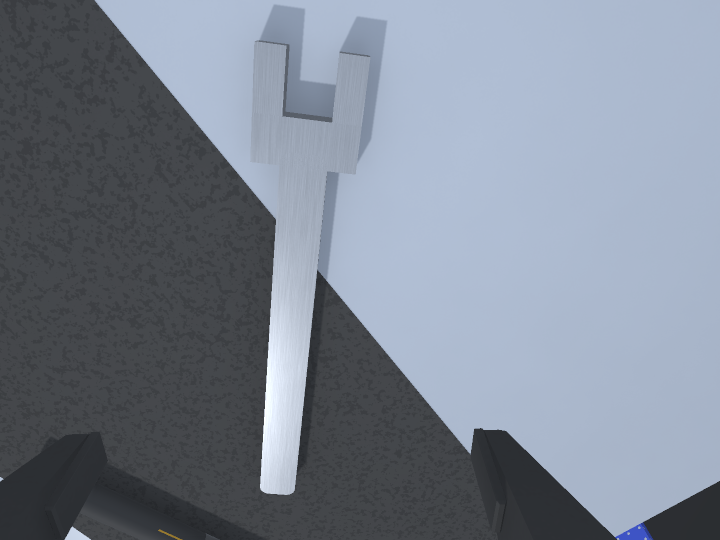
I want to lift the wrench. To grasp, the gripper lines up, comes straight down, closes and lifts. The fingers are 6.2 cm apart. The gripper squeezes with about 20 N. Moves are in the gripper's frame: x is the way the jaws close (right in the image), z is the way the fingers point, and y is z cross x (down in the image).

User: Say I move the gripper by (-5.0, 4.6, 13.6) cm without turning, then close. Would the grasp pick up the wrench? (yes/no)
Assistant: no

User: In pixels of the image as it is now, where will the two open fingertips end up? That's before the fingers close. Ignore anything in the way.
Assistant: (145, 294) and (284, 294)

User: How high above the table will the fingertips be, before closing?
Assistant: 0.4 cm

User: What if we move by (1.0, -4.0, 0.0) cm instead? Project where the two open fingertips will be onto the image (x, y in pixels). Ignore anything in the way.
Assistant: (119, 222) and (577, 222)

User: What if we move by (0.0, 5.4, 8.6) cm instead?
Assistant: (236, 380) and (405, 379)
